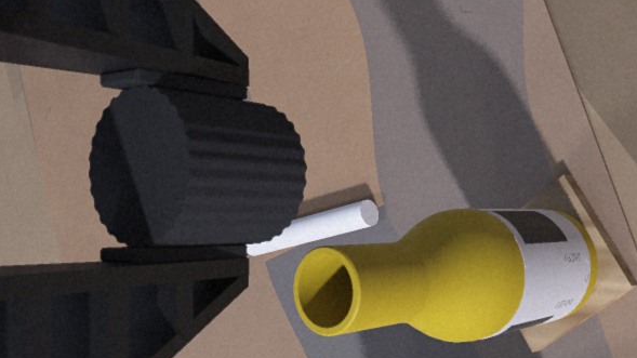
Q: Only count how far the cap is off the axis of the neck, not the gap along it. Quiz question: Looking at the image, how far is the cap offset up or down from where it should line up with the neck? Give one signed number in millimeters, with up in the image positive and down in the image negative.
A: +17 mm
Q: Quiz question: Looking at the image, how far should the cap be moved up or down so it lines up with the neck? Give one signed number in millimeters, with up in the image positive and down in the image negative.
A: -17 mm
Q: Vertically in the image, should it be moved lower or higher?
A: Lower
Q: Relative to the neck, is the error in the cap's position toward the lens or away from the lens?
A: Away from the lens
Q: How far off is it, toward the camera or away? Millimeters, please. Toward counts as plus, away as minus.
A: -4 mm
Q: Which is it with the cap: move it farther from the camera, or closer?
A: Move it closer to the camera, 4 mm.
